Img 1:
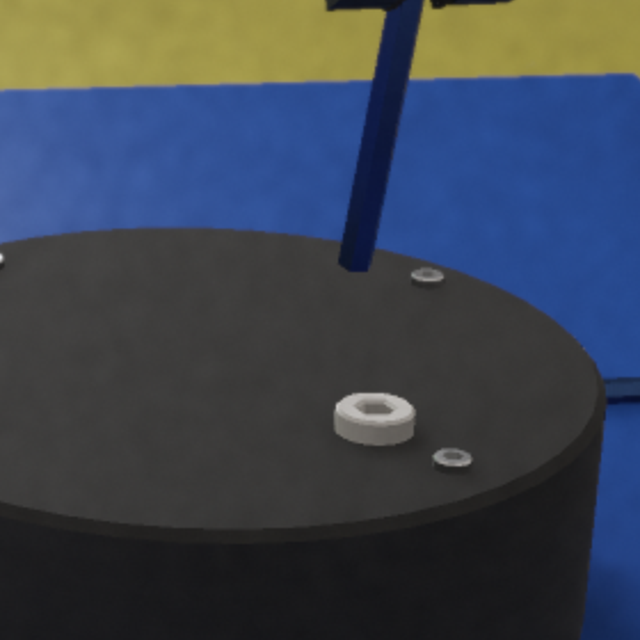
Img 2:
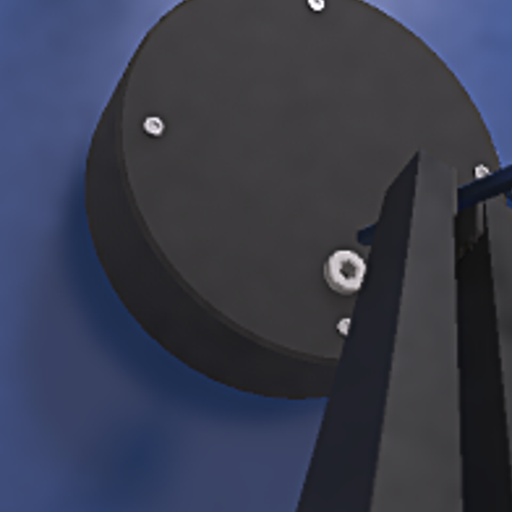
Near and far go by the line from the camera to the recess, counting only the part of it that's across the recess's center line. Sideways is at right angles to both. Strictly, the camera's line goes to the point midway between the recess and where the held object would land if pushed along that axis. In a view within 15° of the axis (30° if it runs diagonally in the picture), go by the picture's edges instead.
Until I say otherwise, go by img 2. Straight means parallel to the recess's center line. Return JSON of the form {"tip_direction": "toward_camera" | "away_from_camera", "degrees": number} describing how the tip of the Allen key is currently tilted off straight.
{"tip_direction": "away_from_camera", "degrees": 13}
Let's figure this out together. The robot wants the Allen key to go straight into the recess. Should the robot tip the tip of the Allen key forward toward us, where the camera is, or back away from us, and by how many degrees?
Forward toward us, 13 degrees.
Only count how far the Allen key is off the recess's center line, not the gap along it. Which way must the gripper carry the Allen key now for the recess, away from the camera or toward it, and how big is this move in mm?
Away from the camera, 4.9 mm.
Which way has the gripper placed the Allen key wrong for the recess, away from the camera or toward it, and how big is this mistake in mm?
Toward the camera, 4.9 mm.
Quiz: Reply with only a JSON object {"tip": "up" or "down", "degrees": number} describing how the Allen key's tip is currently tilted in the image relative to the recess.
{"tip": "up", "degrees": 7}
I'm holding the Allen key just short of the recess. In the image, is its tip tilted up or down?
Up
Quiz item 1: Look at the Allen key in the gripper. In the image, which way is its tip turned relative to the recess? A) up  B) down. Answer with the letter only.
A
